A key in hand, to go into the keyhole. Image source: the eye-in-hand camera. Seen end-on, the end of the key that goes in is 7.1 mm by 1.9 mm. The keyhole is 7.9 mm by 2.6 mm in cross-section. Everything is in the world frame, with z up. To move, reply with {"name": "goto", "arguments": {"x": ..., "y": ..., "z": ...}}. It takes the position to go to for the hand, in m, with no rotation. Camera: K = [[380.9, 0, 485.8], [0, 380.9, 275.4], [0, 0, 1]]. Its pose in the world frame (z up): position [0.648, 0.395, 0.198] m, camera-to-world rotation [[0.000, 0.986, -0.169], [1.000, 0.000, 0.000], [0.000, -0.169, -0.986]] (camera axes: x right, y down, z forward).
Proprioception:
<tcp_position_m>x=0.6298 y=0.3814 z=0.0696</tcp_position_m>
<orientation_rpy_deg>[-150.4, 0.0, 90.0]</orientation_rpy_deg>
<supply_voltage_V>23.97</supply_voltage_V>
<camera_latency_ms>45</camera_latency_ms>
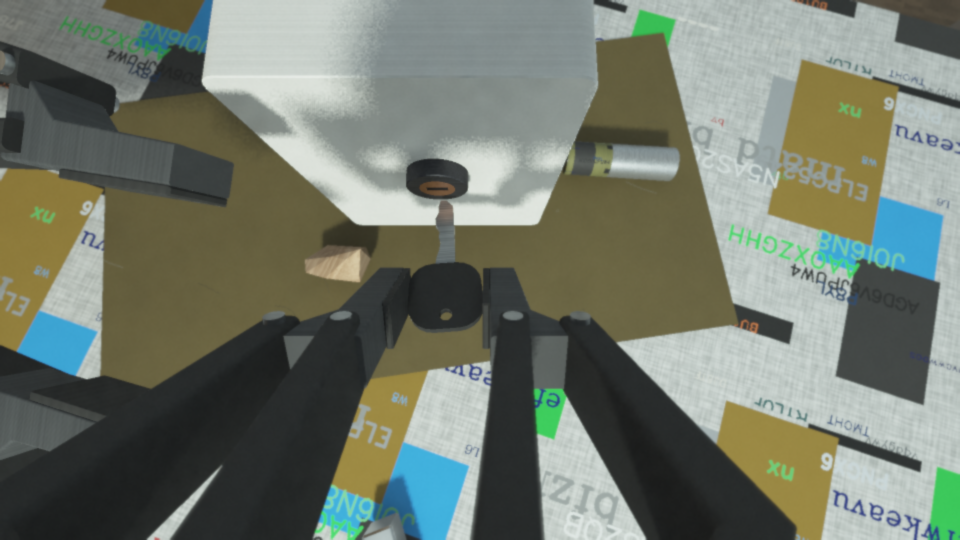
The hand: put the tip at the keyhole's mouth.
{"name": "goto", "arguments": {"x": 0.6264, "y": 0.3795, "z": 0.0743}}
